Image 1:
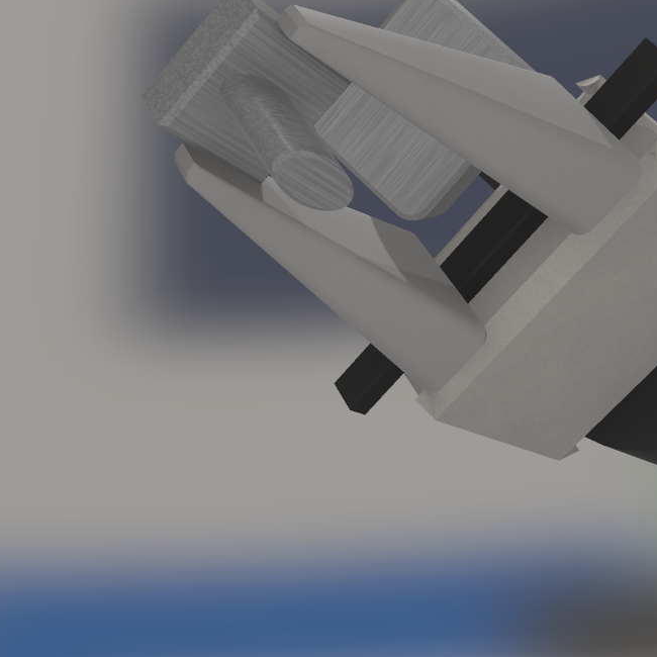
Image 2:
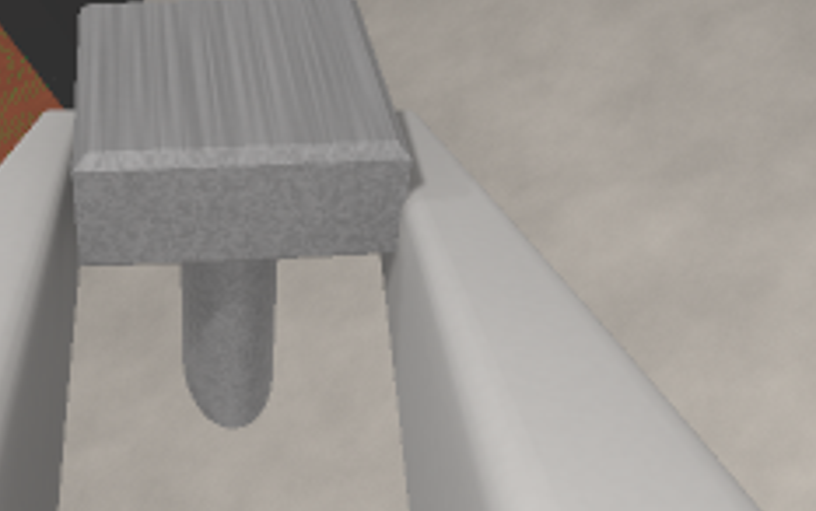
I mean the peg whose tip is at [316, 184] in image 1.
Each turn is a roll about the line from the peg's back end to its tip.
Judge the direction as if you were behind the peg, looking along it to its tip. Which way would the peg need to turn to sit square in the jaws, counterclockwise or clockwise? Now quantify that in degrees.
4° clockwise

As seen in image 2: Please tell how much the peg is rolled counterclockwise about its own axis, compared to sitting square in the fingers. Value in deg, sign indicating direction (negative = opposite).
4
